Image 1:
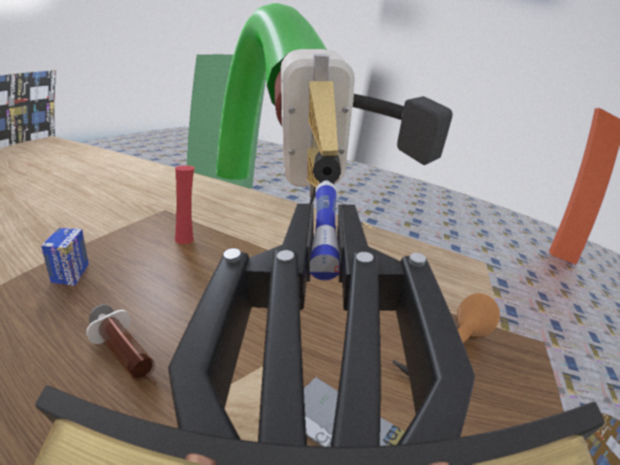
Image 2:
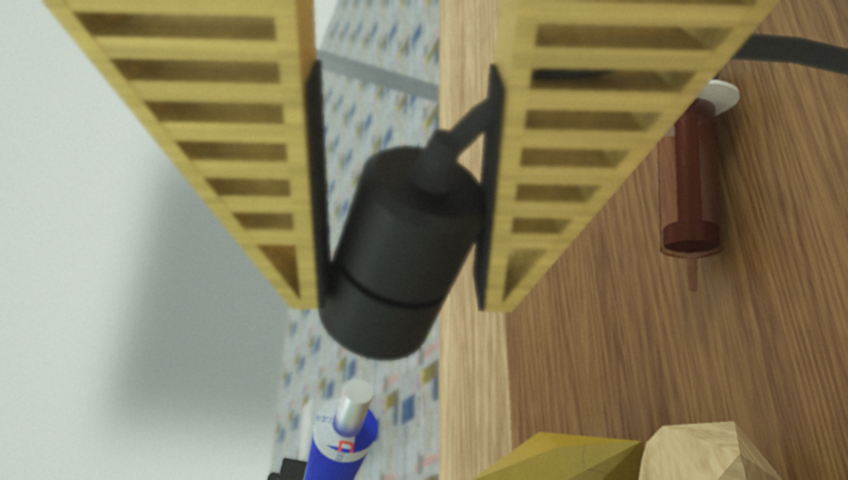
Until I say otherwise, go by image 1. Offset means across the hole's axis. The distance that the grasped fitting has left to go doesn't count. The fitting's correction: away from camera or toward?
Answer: Toward the camera.

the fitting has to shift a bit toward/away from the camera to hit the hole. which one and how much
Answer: toward, 2.4 mm

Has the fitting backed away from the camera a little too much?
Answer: Yes

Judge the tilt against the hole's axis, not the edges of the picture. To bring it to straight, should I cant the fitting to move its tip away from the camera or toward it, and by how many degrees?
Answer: Tip away from the camera, 3°
